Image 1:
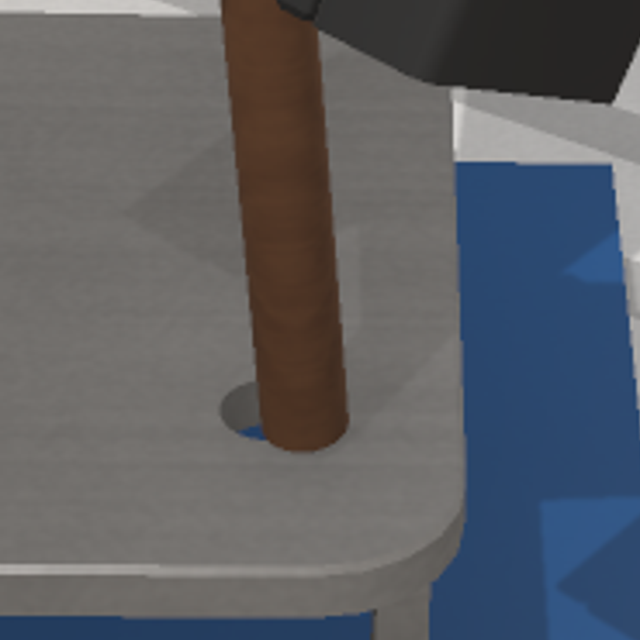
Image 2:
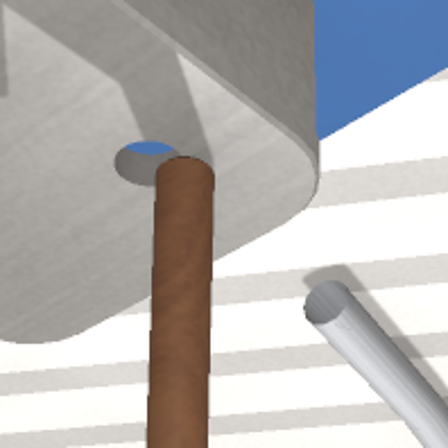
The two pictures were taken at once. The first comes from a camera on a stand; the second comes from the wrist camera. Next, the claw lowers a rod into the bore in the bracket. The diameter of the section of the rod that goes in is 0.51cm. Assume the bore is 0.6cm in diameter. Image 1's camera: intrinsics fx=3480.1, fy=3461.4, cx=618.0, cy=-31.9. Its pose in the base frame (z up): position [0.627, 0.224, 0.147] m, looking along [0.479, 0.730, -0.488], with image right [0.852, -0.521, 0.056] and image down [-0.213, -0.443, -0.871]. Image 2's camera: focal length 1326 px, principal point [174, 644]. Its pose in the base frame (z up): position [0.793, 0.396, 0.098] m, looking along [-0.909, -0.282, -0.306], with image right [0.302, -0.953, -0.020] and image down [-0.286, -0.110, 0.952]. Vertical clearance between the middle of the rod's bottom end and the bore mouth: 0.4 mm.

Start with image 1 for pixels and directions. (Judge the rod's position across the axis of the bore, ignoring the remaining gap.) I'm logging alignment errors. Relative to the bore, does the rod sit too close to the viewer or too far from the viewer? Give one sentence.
It sits too close to the viewer.
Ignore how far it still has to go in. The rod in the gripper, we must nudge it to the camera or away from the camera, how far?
Away from the camera, 2.4 mm.
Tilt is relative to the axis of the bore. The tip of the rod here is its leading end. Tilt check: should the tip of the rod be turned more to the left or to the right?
left
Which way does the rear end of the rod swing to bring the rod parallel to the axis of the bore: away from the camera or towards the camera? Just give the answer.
away
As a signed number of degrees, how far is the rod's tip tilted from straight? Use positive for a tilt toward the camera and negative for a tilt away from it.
-3.7°
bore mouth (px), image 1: [270, 409]
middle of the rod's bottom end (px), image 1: [305, 429]
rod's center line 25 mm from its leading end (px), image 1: [274, 77]
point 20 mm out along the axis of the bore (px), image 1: [273, 120]
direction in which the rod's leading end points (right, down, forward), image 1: [0.02, 0.84, 0.55]
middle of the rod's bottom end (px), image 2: [185, 170]
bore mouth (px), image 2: [148, 164]
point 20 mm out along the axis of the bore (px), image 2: [142, 372]
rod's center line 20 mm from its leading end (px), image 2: [178, 389]
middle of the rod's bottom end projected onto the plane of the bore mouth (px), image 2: [185, 166]
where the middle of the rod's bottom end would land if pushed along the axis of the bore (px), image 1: [305, 434]
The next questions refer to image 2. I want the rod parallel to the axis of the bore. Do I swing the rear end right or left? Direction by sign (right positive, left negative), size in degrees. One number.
0.4
